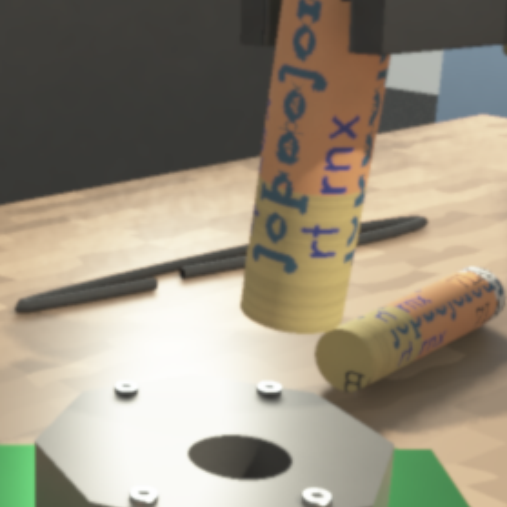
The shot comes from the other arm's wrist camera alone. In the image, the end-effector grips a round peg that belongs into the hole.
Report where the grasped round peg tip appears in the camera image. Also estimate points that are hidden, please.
x=290, y=311
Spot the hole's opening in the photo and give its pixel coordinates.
x=239, y=456
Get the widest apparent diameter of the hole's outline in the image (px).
105
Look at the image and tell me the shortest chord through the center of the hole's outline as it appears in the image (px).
45
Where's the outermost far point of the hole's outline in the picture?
x=241, y=434
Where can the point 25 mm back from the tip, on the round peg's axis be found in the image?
x=307, y=206
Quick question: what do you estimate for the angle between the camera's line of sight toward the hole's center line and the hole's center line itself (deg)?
64
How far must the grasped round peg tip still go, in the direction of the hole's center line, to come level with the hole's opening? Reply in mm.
33 mm
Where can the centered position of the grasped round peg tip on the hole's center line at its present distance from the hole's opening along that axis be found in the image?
x=247, y=319
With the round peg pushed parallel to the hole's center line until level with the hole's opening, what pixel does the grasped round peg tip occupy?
x=280, y=447
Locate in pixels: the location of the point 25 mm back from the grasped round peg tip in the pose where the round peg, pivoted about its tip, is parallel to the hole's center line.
x=298, y=202
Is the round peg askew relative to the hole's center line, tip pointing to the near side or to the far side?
Far side
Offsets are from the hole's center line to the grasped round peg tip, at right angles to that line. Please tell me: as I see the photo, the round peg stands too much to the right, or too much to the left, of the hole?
Too much to the right
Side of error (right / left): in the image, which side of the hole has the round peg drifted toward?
Right
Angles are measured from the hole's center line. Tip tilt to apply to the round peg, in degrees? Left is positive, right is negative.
-4°
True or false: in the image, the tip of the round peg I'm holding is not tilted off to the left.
False
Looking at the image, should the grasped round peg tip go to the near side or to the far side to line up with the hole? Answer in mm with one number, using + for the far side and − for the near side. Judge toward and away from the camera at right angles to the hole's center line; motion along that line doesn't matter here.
-7
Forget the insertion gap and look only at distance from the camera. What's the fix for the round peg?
Move it toward the camera.
